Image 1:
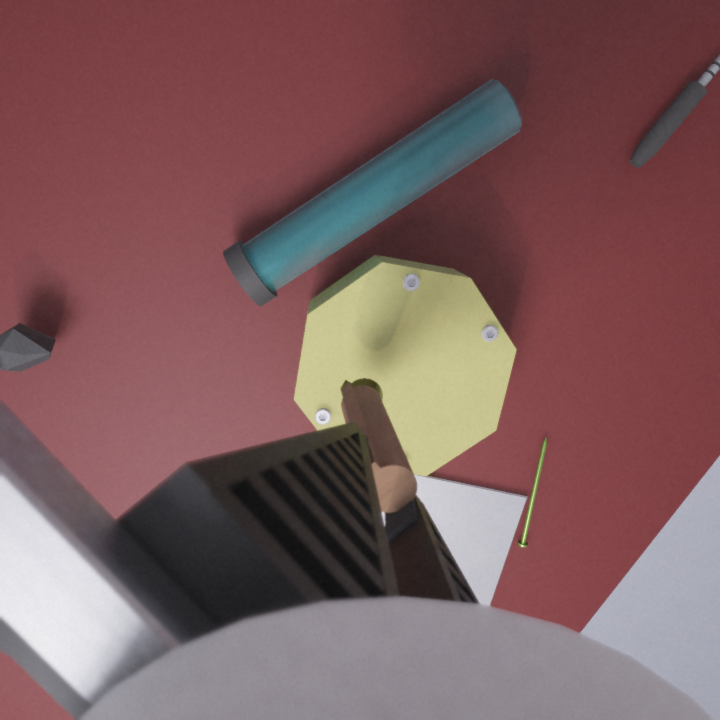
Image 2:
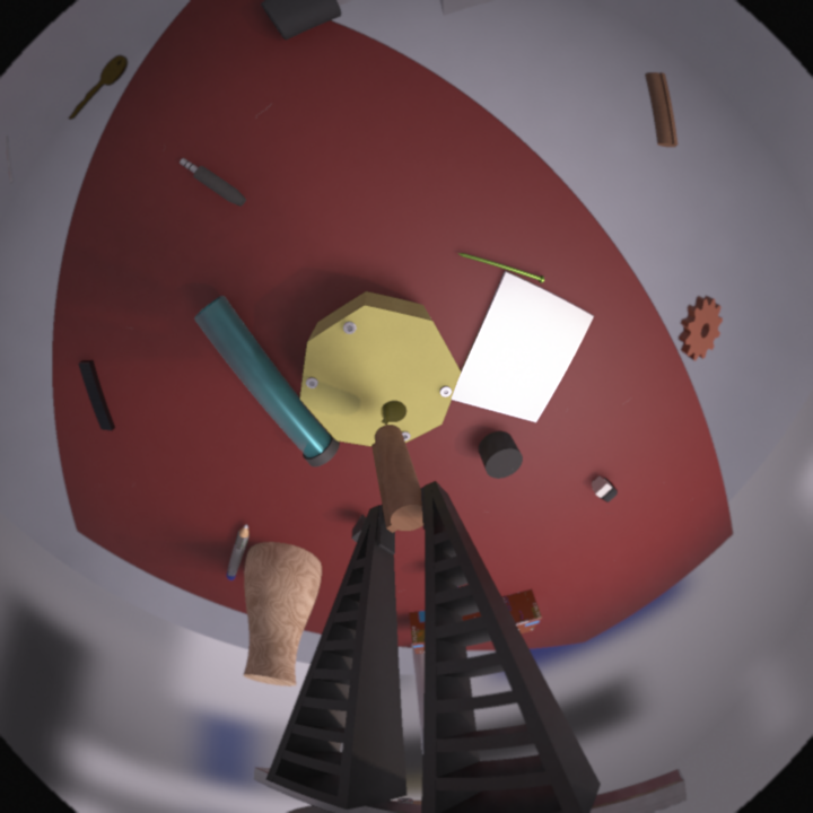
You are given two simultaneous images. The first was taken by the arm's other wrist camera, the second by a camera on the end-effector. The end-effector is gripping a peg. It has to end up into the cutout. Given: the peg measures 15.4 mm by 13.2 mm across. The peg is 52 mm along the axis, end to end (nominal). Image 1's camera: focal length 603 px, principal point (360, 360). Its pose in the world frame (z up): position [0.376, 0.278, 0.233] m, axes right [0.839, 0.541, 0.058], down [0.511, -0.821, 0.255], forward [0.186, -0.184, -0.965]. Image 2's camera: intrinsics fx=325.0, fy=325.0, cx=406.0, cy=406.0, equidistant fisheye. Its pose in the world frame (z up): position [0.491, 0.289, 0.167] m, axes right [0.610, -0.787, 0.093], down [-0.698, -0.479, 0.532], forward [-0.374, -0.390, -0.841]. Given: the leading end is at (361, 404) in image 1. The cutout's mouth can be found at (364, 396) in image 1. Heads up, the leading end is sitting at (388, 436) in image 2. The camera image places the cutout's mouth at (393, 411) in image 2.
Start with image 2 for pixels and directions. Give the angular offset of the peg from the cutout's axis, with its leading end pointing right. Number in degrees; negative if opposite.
-6

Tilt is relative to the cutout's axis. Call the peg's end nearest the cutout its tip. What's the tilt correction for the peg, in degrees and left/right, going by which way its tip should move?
6° right

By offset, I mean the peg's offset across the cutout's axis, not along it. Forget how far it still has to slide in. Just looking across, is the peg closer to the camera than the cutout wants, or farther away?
farther away

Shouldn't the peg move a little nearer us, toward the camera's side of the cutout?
Yes

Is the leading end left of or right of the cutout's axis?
left

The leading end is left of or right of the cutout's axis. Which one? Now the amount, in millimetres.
left, 4 mm

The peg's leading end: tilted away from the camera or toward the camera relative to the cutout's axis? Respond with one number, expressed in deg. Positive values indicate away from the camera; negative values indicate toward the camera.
+4

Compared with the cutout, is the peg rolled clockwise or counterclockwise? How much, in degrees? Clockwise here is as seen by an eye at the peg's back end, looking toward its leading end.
clockwise, 18 degrees
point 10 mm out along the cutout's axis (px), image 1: (365, 405)
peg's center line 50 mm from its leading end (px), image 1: (389, 485)
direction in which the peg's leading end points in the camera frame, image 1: [-0.14, -0.34, 0.93]
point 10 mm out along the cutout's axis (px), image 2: (394, 422)
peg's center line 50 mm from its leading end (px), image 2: (409, 514)
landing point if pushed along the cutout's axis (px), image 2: (386, 414)
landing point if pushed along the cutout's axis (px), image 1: (358, 387)

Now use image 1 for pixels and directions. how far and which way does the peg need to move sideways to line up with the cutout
1 mm right
